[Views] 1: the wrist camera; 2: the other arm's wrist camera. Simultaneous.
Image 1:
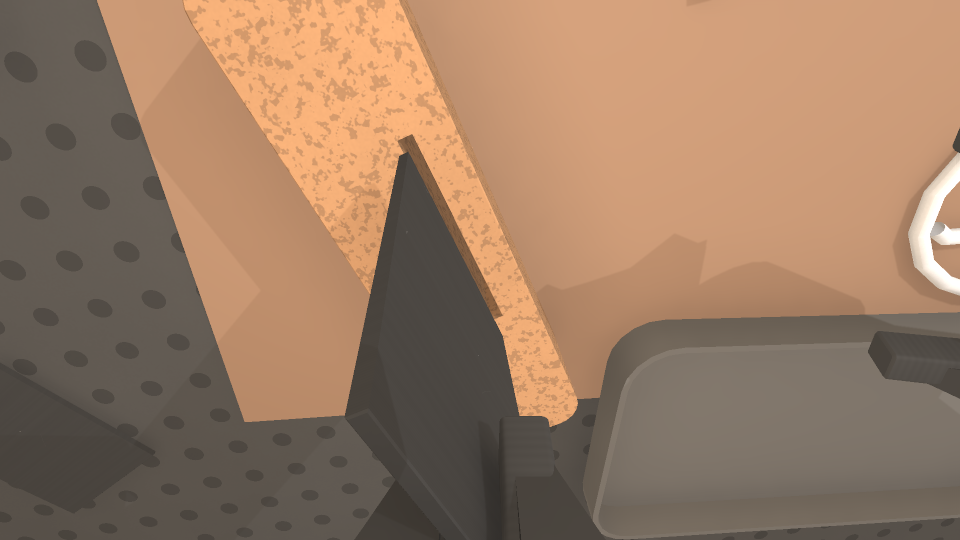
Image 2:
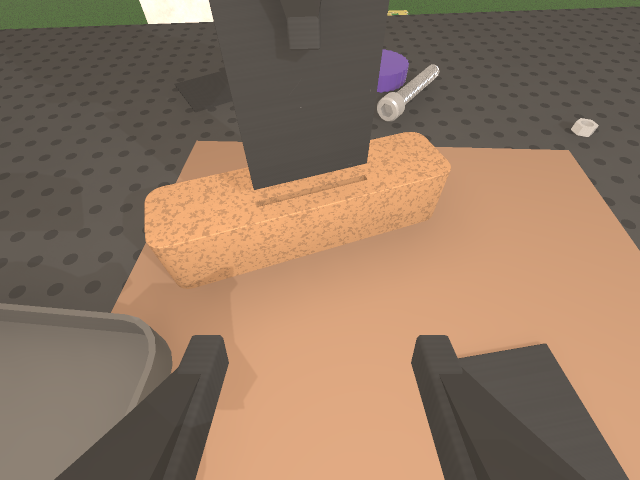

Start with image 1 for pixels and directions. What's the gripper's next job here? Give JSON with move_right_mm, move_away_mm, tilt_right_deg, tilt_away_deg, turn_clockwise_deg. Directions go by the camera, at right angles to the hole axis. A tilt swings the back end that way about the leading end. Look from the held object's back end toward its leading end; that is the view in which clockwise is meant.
{"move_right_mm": 0.1, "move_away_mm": -0.3, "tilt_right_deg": 0, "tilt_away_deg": 0, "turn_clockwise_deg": 0}

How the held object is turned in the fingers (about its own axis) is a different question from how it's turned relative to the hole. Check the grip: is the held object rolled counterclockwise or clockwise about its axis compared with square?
Counterclockwise
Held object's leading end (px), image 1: (456, 255)
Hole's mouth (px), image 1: (455, 237)
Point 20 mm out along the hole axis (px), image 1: (459, 277)
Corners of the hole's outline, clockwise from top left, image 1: (397, 140), (412, 133), (502, 315), (490, 320)
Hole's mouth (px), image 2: (313, 190)
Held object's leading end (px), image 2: (311, 175)
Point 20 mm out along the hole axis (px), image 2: (311, 155)
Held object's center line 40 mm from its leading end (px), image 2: (308, 86)
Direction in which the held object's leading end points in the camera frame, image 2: [0.01, 0.61, 0.79]
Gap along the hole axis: 9 mm
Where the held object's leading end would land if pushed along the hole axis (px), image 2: (312, 190)
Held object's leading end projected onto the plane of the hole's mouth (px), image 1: (455, 238)

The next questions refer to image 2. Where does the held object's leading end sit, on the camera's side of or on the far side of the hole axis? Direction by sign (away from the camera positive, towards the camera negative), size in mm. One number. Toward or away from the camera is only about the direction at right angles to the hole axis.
0
